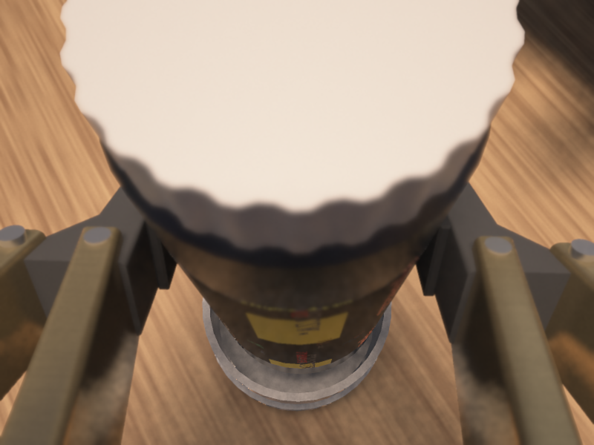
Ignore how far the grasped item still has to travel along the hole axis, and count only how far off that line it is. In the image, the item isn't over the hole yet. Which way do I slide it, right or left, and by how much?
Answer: Left, 1.3 mm

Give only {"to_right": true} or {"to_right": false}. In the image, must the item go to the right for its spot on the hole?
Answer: {"to_right": false}

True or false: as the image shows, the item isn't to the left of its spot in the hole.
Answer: True

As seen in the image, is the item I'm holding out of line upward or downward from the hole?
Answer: upward

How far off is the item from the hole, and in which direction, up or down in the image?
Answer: 1.1 mm up
